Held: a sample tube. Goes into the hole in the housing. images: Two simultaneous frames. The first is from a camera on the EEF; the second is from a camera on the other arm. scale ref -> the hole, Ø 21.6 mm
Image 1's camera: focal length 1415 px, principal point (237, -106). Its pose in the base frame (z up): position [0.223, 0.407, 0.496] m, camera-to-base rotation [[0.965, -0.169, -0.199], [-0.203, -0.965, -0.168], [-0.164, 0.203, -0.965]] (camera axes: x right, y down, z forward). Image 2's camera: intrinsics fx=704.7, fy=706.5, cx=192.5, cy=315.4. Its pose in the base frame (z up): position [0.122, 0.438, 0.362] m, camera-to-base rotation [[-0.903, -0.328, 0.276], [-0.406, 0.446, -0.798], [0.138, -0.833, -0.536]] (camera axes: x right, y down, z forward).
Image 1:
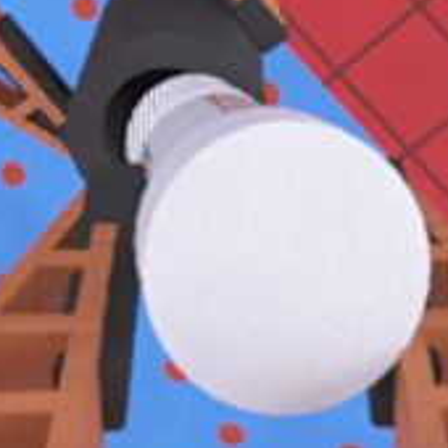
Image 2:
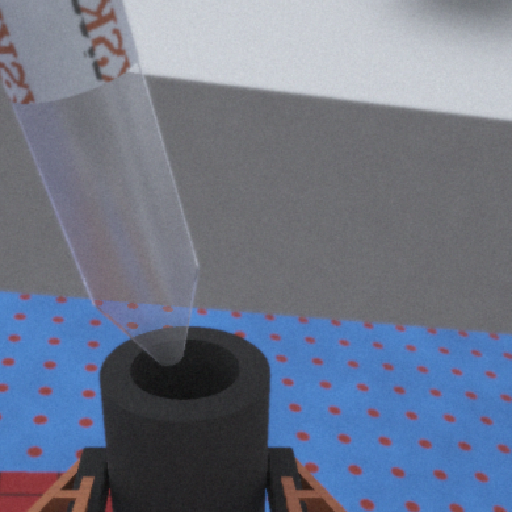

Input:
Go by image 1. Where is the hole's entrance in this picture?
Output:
(166, 129)
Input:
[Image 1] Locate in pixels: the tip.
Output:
(185, 130)
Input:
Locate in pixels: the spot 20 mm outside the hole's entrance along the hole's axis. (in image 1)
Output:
(160, 174)
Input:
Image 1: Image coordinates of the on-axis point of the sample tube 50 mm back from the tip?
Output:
(214, 169)
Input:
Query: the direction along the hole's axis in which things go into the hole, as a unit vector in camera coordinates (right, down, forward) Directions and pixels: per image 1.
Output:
[0.00, -0.17, 0.99]
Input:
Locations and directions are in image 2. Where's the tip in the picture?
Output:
(170, 357)
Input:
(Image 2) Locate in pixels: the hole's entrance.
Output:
(184, 367)
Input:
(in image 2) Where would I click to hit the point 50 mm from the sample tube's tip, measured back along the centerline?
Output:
(87, 115)
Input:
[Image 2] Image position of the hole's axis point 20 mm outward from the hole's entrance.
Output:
(182, 274)
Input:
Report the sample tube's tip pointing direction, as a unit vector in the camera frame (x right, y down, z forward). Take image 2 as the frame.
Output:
[0.24, 0.78, 0.57]
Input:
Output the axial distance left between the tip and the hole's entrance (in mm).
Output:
2 mm
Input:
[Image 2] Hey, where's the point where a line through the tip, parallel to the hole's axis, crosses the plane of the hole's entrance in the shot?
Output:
(170, 364)
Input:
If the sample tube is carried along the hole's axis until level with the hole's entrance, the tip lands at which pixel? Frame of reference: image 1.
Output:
(185, 126)
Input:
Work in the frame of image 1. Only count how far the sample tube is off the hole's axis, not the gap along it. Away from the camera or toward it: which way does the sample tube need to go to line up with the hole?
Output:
away
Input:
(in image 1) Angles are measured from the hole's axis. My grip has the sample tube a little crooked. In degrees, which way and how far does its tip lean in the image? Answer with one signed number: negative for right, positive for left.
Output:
5°
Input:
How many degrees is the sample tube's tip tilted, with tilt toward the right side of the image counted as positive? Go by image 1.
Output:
-5°
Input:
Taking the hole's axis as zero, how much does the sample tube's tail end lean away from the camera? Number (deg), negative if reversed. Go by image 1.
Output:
-14
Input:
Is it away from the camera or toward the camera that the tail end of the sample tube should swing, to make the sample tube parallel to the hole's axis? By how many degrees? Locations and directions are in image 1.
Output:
away, 14 degrees
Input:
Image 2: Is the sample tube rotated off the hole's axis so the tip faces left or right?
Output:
right
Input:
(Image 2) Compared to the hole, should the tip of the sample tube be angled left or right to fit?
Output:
Left.
